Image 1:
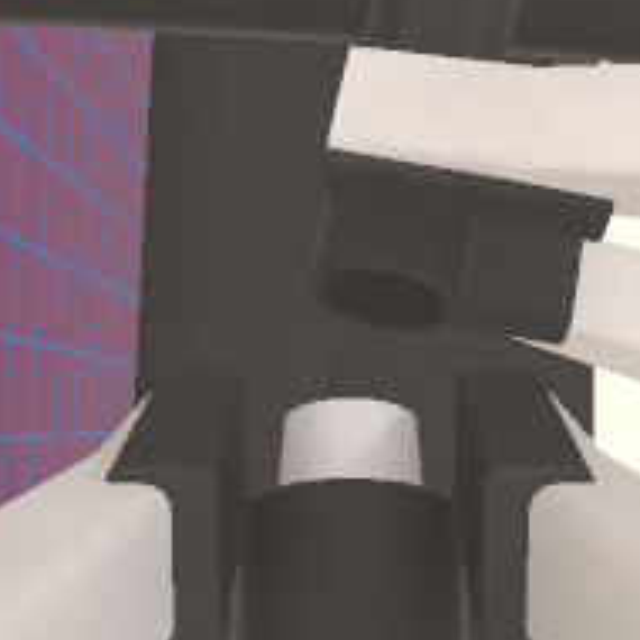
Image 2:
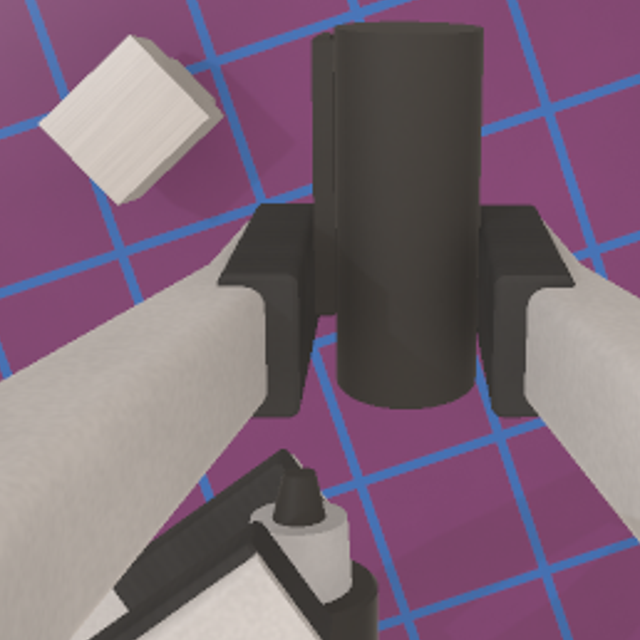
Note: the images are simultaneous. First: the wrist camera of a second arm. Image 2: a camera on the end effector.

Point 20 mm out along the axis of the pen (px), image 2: (301, 316)
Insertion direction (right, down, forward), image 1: [0.00, 0.90, -0.44]
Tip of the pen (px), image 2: (299, 472)
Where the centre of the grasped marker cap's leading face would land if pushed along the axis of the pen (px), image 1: (385, 412)
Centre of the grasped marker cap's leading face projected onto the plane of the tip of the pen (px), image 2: (404, 482)
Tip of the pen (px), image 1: (350, 365)
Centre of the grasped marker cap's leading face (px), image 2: (406, 379)

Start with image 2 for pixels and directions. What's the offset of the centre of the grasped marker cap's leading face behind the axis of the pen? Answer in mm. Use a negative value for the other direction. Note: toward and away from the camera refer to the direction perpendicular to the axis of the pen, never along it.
-4.2

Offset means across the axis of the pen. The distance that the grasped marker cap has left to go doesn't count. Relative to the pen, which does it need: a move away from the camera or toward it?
away

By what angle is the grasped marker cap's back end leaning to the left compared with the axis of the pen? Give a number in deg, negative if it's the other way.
1

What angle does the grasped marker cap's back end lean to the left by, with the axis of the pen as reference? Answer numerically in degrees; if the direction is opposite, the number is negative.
1

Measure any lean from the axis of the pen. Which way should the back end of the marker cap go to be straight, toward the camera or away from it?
Away from the camera, by 11°.
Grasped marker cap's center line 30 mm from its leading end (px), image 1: (430, 73)
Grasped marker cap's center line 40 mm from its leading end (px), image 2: (408, 56)
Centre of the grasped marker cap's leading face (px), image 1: (384, 300)
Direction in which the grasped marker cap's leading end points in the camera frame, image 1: [-0.19, 0.89, -0.42]
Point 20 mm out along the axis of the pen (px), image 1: (351, 184)

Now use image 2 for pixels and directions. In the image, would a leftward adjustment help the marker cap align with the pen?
Yes

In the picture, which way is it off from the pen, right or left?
right
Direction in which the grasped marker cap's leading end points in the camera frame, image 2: [-0.01, 0.98, 0.22]
